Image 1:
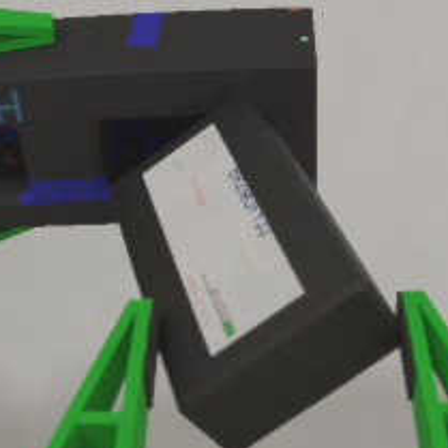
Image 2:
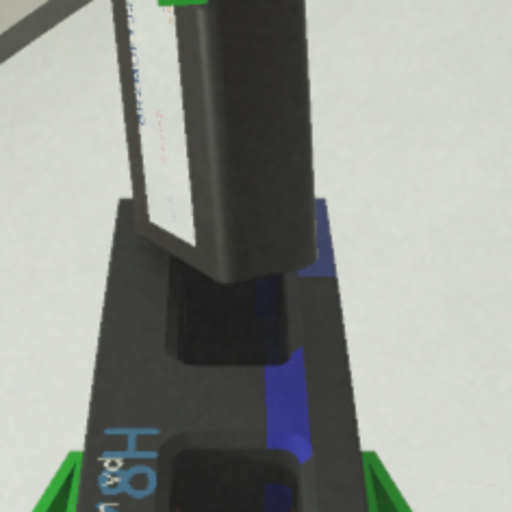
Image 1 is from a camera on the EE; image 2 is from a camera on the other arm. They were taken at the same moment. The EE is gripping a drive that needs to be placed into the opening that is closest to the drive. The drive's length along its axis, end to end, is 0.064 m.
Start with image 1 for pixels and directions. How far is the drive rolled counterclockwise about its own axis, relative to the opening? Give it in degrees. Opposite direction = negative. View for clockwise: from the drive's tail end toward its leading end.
29
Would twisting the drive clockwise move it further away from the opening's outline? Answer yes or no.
No
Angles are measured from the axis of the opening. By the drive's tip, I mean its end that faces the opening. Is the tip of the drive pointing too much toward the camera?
No
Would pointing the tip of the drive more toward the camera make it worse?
No
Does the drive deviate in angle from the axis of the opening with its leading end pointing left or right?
Left
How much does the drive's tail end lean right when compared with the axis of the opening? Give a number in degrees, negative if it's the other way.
16
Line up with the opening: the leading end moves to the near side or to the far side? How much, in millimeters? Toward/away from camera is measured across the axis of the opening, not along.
Far side, 2 mm
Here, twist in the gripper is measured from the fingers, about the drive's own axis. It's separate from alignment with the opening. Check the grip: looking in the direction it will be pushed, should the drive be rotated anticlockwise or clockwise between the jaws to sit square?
It should be rotated clockwise between the jaws.
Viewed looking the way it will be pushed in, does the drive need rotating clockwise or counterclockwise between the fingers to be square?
clockwise
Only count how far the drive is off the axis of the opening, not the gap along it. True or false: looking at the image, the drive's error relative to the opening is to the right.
True
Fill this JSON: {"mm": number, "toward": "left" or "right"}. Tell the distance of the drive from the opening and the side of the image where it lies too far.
{"mm": 3, "toward": "right"}
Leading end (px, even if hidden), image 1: (196, 165)
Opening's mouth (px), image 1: (183, 158)
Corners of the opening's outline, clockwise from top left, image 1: (94, 125), (266, 119), (269, 190), (106, 195)
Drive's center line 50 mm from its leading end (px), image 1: (268, 318)
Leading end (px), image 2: (222, 249)
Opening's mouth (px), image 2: (233, 285)
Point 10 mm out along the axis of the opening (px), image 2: (234, 238)
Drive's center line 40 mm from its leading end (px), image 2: (202, 13)
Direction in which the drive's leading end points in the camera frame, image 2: [0.08, 0.86, 0.50]
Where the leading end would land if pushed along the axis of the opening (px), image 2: (222, 274)
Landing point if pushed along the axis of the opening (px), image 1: (198, 150)
